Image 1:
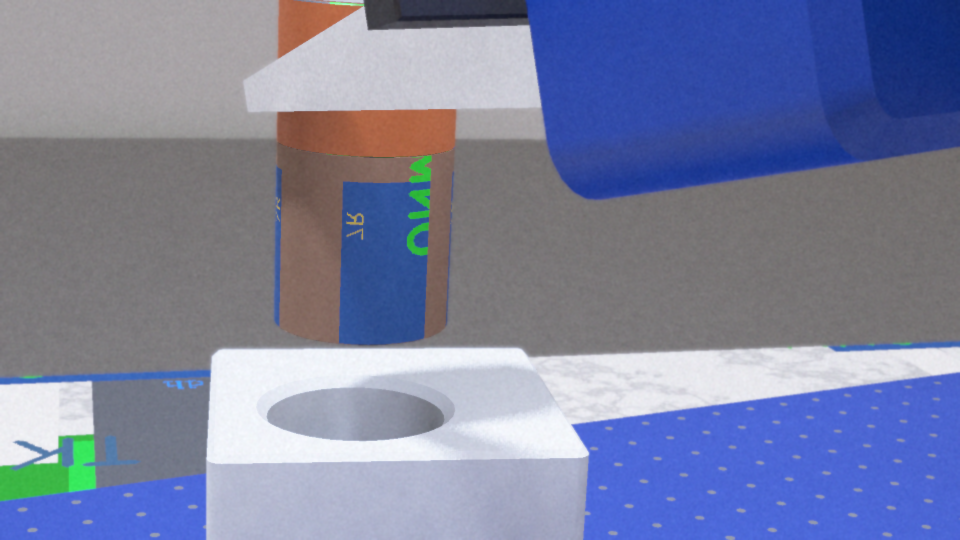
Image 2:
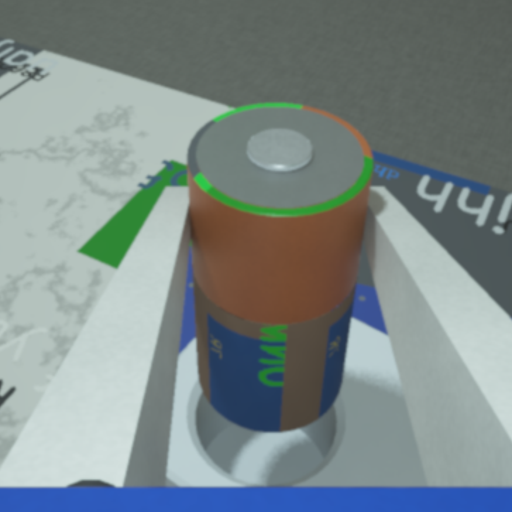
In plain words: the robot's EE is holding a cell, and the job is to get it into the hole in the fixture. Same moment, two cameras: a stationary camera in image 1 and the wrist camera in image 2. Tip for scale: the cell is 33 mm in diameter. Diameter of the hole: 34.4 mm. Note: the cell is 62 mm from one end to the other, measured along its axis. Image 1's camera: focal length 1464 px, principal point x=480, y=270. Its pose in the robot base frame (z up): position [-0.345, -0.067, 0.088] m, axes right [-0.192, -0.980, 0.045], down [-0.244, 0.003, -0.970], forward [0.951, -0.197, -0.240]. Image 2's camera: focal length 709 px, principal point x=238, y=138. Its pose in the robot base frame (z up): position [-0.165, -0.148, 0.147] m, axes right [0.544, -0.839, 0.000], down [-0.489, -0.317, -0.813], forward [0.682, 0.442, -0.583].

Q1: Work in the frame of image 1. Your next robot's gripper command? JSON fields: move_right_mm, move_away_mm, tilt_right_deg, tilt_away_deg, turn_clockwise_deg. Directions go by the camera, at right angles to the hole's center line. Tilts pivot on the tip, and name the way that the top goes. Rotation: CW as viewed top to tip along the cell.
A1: {"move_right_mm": -0.5, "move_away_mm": -0.2, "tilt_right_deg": 0, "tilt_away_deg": 0, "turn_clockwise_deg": 0}
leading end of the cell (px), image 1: x=360, y=321
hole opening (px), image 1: x=356, y=406
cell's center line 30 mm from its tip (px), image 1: x=365, y=166
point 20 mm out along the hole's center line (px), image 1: x=358, y=306
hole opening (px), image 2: x=265, y=410
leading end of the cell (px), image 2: x=269, y=367
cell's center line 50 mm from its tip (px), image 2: x=277, y=199
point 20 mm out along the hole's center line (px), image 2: x=267, y=358
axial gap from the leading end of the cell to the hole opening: 17.0 mm
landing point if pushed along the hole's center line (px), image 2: x=268, y=411
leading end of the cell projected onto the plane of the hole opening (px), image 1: x=358, y=405
